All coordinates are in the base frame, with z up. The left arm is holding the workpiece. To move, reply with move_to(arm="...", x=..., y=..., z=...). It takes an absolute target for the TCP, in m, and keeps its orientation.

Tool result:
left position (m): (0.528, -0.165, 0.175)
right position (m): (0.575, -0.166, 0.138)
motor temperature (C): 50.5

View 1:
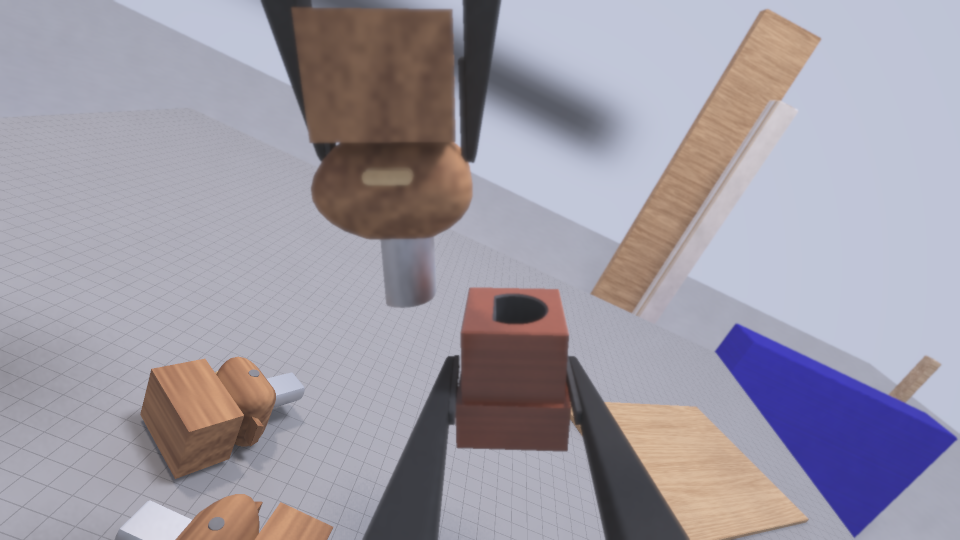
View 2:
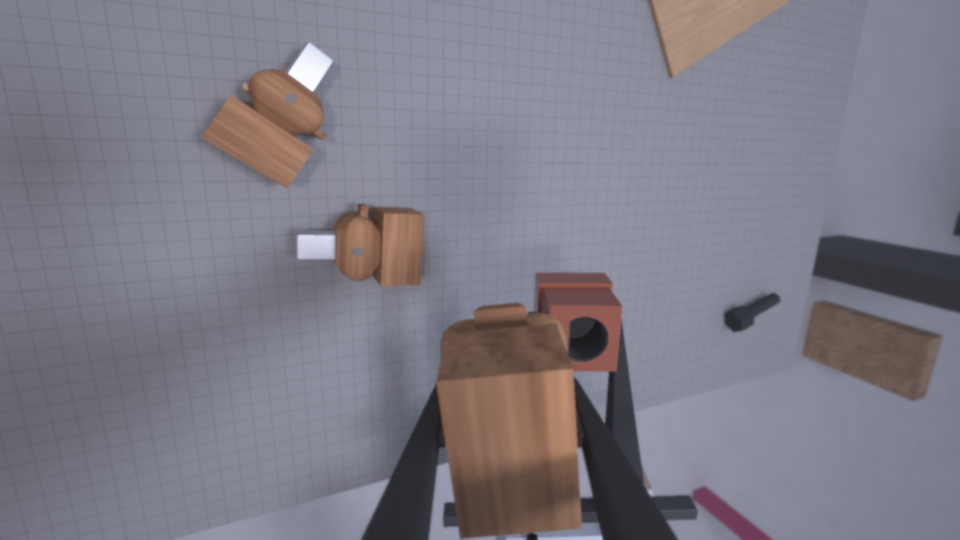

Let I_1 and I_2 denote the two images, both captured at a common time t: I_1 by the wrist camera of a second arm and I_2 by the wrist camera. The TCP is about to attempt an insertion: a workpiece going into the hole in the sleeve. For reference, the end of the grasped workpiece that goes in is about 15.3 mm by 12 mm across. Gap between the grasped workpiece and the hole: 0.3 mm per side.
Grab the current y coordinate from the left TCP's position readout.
-0.165
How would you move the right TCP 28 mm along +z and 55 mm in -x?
move_to(arm="right", x=0.520, y=-0.166, z=0.166)
